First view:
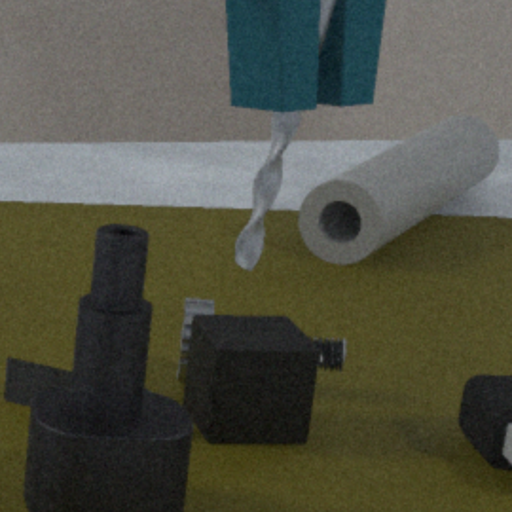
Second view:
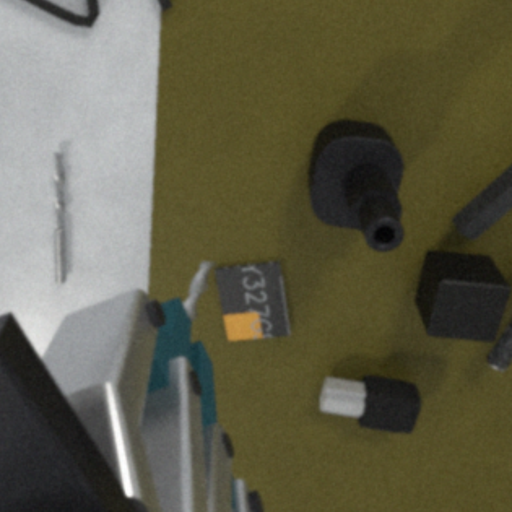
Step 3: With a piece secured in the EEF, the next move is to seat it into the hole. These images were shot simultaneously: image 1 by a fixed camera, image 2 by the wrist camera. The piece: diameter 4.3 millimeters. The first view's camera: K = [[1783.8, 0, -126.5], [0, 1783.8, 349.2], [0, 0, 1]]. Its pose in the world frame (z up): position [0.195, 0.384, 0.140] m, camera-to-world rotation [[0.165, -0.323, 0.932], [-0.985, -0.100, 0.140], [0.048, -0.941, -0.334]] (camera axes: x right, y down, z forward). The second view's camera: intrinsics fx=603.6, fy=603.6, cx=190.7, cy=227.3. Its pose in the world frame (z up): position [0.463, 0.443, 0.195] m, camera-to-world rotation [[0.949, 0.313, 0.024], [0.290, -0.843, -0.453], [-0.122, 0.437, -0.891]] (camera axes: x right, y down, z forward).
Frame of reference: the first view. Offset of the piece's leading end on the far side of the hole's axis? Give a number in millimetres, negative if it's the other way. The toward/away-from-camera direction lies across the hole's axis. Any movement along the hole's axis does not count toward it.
-39
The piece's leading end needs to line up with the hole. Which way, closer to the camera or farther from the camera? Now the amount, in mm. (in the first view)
39 mm farther
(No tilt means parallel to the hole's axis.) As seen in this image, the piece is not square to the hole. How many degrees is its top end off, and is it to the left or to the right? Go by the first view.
8 degrees, to the right
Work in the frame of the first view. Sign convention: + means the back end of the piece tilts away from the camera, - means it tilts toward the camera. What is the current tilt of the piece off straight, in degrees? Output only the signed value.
-5
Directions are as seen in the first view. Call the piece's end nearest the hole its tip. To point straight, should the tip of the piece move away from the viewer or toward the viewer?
toward
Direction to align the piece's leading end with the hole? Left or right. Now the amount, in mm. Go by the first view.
21 mm left
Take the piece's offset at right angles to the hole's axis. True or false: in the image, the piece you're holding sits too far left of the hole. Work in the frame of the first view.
False
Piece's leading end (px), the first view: x=243, y=264
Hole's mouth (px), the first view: x=123, y=230
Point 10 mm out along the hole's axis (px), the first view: x=128, y=177
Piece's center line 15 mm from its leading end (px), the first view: x=269, y=177
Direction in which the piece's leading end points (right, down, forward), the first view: [-0.17, 0.88, 0.44]
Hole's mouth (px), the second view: x=384, y=235
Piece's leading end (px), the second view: x=208, y=264
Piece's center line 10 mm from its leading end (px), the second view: x=198, y=288
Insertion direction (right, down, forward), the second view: [0.12, -0.44, 0.89]
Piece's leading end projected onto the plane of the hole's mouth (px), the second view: x=210, y=251
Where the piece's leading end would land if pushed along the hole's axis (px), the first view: x=238, y=306
